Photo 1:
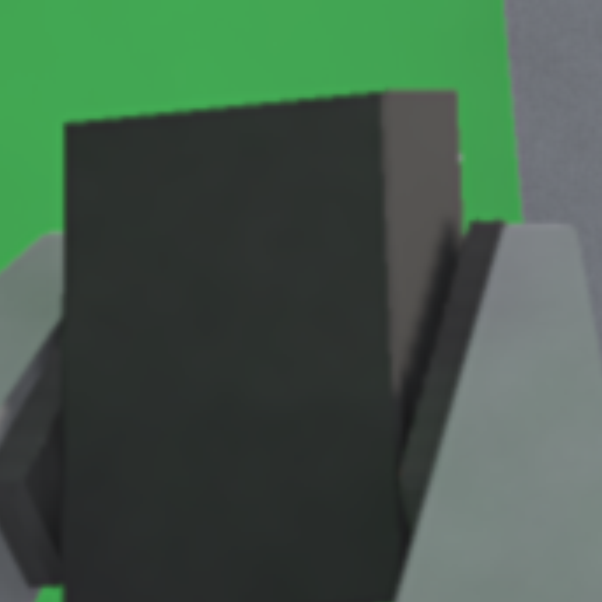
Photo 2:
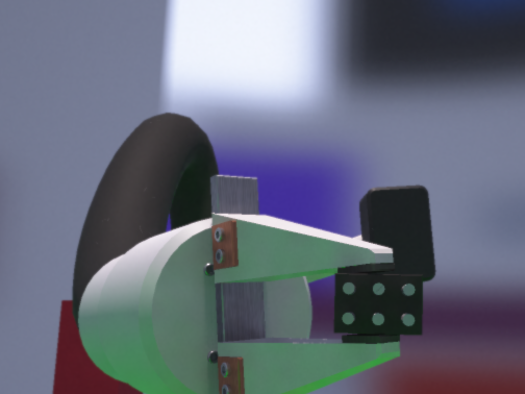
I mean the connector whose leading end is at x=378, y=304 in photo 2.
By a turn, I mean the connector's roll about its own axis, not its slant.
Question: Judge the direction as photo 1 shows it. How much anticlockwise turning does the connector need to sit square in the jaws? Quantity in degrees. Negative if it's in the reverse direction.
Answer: -5
